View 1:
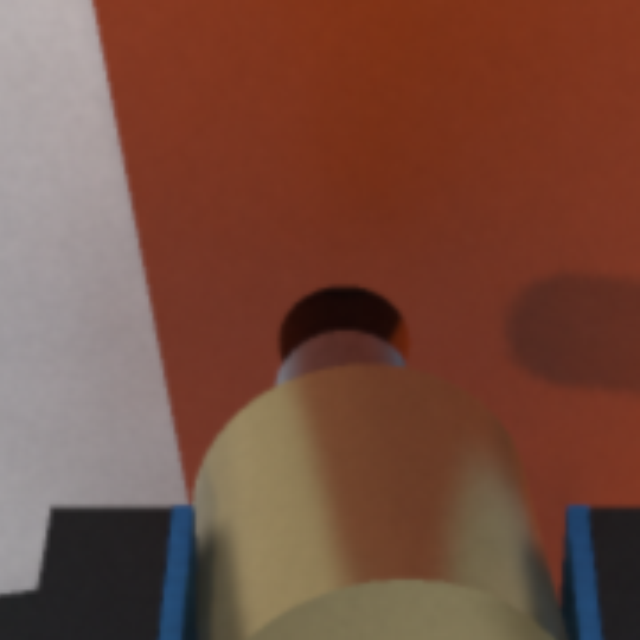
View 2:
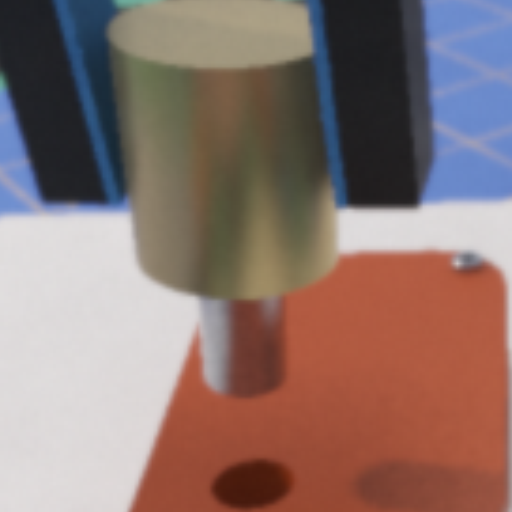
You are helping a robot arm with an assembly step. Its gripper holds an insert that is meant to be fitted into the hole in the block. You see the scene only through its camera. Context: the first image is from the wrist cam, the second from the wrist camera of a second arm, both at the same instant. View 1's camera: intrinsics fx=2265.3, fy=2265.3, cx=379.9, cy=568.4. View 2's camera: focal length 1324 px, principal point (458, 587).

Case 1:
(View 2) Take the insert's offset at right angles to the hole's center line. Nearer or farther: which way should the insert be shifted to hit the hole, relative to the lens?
Nearer

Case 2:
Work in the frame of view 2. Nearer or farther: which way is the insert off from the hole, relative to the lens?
Farther

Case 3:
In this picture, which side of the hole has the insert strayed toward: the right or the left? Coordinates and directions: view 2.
It has strayed toward the right.

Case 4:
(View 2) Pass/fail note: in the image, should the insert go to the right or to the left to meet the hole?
To the left

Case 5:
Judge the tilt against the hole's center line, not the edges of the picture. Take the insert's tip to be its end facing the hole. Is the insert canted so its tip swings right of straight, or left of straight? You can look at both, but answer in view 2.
Left

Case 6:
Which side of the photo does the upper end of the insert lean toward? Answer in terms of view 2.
The right.

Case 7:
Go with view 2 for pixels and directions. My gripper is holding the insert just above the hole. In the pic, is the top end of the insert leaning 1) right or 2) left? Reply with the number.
1
